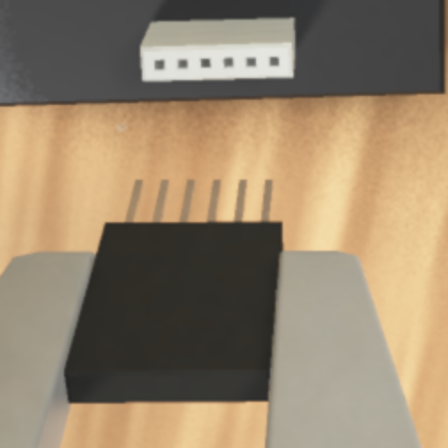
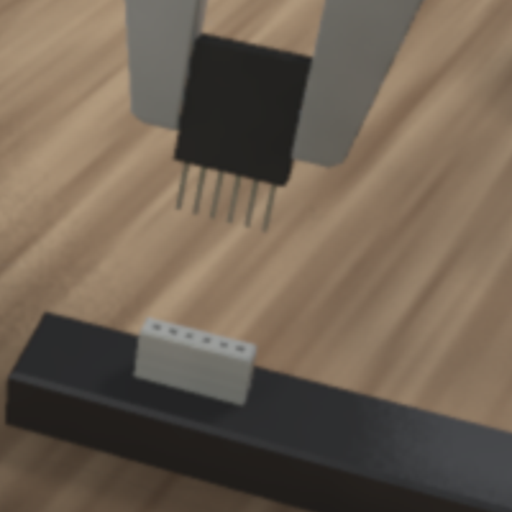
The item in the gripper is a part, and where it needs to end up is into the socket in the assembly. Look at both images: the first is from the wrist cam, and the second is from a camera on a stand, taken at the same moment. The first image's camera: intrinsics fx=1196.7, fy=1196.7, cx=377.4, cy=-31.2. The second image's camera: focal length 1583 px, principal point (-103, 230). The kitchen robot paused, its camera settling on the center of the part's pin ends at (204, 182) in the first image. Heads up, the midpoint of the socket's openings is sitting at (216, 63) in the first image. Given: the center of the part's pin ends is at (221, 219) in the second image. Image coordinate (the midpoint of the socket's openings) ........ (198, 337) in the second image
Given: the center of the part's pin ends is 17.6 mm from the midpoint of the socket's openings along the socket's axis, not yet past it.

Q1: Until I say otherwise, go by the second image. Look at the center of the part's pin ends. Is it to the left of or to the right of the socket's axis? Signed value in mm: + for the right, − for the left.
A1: +0.8
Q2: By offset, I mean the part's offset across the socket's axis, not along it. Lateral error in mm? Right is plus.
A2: 0.8 mm
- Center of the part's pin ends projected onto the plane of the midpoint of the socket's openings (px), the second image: (207, 315)
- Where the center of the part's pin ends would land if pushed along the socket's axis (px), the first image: (220, 110)
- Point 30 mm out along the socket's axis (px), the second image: (222, 168)
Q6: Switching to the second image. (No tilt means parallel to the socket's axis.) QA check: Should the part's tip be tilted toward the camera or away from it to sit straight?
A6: The tip should be tilted 11° away from the camera.
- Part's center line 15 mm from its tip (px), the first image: (185, 289)
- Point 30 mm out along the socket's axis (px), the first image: (184, 188)
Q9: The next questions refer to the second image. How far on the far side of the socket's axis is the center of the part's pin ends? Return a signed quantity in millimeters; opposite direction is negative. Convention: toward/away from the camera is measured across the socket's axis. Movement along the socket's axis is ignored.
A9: +5.6
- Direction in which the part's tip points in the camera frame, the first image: [-0.02, -0.46, 0.89]
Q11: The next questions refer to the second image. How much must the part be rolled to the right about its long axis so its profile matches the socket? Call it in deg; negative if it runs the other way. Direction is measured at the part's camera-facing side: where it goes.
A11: +1
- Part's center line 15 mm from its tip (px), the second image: (240, 123)
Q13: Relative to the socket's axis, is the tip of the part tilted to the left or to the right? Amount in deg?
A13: 3 deg left
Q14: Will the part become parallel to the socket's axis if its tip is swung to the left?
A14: No
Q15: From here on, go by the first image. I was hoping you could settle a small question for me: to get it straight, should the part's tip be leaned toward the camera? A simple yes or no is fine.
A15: No
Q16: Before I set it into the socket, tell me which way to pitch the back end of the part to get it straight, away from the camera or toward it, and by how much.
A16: Toward the camera by 11°
